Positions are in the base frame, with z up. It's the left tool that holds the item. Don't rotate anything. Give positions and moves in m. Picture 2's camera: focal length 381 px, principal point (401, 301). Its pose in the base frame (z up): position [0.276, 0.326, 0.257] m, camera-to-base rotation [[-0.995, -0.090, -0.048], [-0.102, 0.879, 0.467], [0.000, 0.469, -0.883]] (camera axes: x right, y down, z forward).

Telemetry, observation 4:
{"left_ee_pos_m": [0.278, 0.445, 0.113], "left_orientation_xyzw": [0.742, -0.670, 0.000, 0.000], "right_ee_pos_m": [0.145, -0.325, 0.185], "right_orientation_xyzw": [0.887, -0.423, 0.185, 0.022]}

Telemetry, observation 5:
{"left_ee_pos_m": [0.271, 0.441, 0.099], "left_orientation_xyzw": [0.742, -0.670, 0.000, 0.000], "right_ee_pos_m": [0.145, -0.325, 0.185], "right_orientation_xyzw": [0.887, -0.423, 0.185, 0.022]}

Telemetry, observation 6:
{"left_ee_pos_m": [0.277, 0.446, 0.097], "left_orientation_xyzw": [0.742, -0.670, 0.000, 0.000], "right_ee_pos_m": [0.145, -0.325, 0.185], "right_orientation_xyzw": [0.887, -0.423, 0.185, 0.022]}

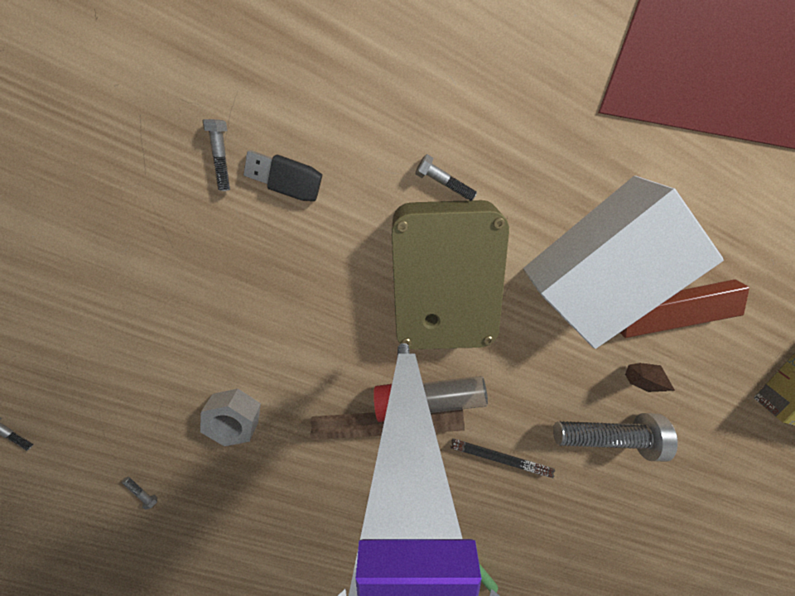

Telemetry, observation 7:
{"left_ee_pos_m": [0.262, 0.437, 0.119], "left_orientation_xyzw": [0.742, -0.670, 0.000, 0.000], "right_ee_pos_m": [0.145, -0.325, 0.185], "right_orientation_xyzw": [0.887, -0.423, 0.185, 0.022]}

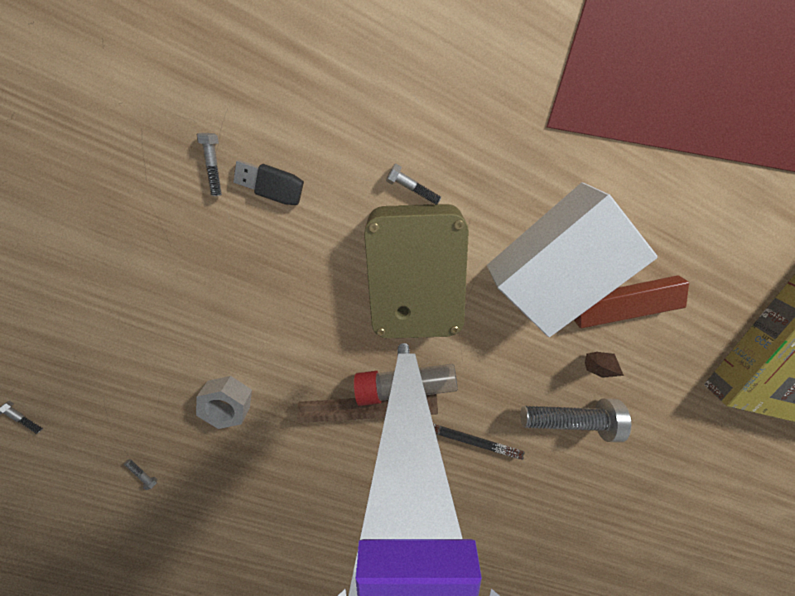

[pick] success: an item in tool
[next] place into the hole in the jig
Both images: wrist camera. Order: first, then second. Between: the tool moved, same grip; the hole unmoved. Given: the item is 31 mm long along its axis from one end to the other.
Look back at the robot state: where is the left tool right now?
[0.262, 0.437, 0.119]
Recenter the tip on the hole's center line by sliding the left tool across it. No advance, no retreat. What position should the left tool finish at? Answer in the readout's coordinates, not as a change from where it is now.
[0.262, 0.437, 0.119]
